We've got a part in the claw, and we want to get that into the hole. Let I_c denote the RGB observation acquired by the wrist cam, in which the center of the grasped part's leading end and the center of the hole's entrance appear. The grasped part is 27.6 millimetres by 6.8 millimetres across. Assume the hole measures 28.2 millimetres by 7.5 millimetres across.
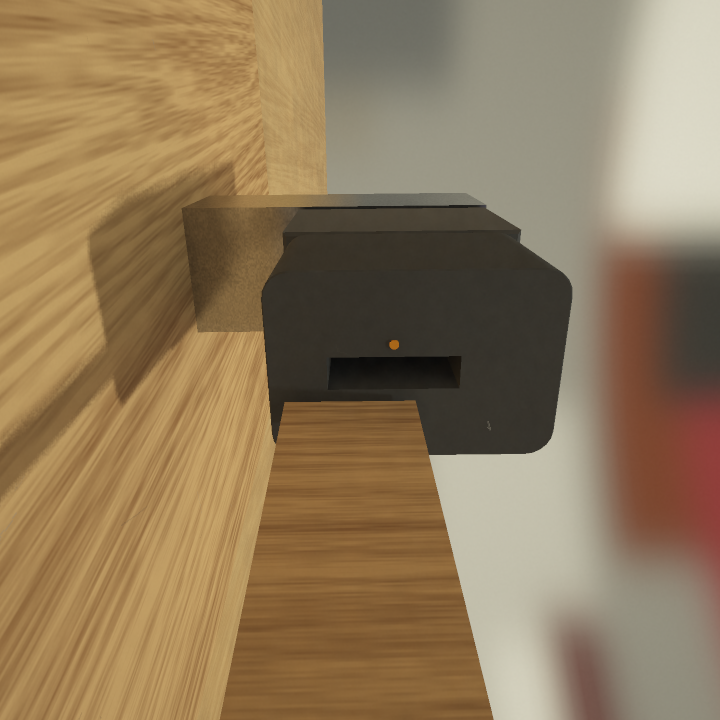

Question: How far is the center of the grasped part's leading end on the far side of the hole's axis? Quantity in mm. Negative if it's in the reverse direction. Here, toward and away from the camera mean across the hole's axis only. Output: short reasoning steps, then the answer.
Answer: Tip at (350, 415), hole at (393, 373)
Gap along the axis ≈ 2.1 mm
Pushed straight in, it lands at (350, 410)
Its miss has a component of 34.7 px further from the camera
Scale that way ≈ 4.21 px/mm
Offset = 34.7 / 4.21 = 8.2 mm
Answer: 8.2
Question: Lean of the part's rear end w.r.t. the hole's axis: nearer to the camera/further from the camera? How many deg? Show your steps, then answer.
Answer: If it were straight, the part would be seen about 28° from end-on
It's seen about 30° from end-on
Its rear end leans 30 - 28 = 2° further from the camera, so its tip points nearer to the camera
Answer: 2 degrees further
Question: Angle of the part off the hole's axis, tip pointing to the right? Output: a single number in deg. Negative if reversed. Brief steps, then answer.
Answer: Tip at (350, 415)
50 mm back along its center line: (354, 606)
If it were straight, that would be at (346, 598)
The difference has a component of 7.2 px to the right
At about 7.65 px/mm, that's 7.2 / 7.65 = 0.9 mm
Its rear end leans asin(0.9 / 50) = 1° that way, so its tip points to the left
Answer: -1
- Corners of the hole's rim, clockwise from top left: (326, 357), (461, 356), (459, 388), (327, 389)
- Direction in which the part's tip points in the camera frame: [-0.03, -0.41, 0.91]
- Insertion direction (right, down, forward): [0.00, -0.38, 0.92]
